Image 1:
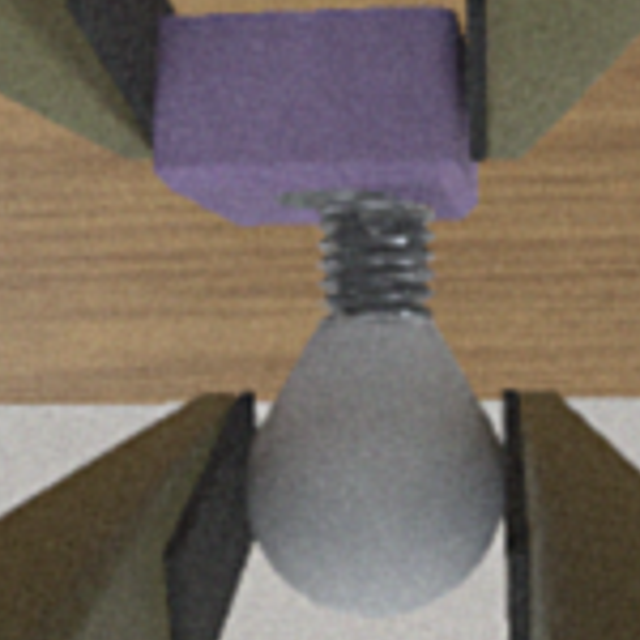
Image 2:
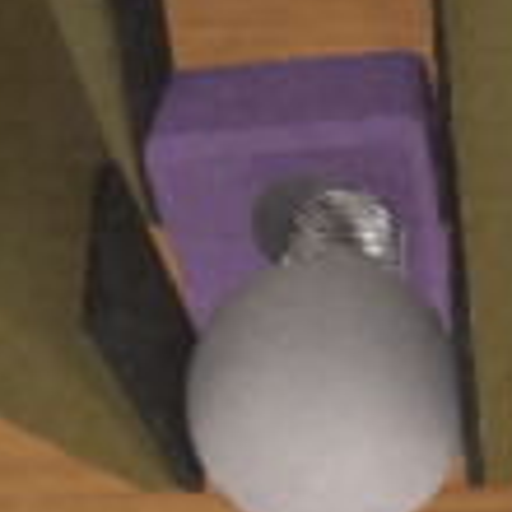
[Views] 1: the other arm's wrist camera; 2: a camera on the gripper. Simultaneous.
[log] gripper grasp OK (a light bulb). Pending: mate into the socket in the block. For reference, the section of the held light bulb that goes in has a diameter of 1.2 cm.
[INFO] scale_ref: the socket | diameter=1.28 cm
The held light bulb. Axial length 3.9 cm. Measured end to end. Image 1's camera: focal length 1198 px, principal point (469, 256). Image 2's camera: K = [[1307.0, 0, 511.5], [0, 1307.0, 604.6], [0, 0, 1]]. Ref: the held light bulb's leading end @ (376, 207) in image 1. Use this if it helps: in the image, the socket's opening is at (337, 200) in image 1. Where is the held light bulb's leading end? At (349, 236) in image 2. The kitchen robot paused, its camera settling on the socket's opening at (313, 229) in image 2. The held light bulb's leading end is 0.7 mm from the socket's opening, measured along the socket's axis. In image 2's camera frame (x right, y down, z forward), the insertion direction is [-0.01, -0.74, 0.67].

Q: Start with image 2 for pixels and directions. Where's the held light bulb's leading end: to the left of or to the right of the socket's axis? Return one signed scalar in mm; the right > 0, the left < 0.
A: +3.8

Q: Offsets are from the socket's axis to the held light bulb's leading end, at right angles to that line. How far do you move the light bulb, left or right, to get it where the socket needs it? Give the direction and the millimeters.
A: 3.8 mm left

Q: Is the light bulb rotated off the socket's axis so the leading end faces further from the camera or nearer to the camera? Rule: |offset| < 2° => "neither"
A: neither

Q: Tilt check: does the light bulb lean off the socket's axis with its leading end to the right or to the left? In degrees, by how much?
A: 0°
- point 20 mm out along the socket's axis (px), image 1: (337, 403)
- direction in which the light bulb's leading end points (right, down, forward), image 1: [-0.01, -0.99, 0.12]
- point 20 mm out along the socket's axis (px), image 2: (294, 346)
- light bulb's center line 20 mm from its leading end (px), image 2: (335, 354)
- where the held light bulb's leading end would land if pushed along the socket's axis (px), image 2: (350, 233)
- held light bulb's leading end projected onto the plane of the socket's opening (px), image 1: (376, 200)

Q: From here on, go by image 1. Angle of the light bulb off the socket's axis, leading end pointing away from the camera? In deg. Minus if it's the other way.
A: 0

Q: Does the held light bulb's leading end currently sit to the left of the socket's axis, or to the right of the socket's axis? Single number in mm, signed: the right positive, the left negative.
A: +3.8

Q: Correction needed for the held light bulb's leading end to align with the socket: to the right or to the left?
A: left
